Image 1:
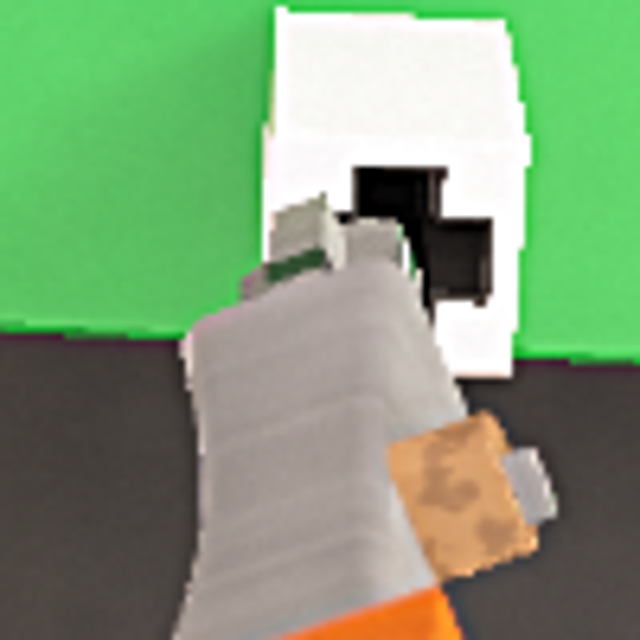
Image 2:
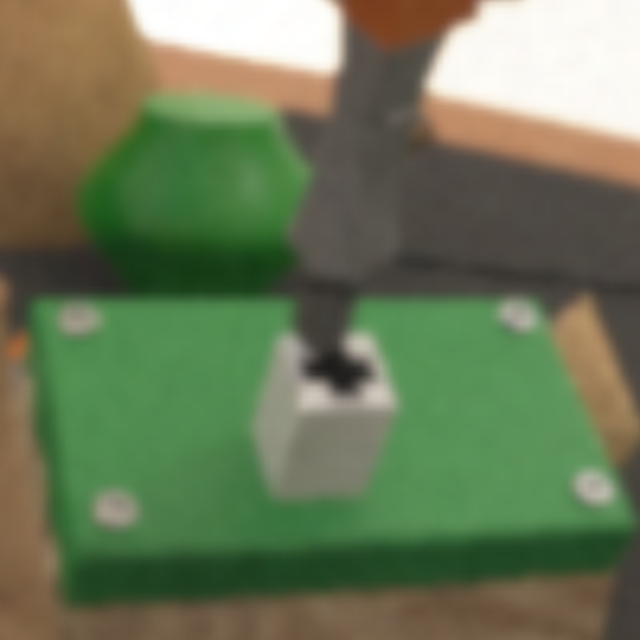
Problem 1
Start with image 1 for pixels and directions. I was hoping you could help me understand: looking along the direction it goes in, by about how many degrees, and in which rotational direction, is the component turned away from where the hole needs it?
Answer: 25° counterclockwise
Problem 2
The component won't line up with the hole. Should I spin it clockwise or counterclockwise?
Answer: Spin it 25° clockwise.
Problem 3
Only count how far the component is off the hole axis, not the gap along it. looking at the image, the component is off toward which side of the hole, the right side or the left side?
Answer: the left side
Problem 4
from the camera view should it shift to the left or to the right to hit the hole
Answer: to the right
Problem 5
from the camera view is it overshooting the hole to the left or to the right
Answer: to the left
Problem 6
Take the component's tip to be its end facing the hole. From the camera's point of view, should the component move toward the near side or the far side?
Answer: Toward the far side.
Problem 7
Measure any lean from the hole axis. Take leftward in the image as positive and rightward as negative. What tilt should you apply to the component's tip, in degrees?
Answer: 2°
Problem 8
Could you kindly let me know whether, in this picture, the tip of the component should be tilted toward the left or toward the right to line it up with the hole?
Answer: The tip should be tilted toward the left.
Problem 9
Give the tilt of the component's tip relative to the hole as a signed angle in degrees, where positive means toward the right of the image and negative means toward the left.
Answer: +2°
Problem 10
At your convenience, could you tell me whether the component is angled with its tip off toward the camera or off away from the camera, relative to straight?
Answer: Away
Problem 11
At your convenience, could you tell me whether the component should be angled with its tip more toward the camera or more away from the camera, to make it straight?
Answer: Toward
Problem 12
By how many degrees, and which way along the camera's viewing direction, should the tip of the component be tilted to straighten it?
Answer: 2° toward the camera
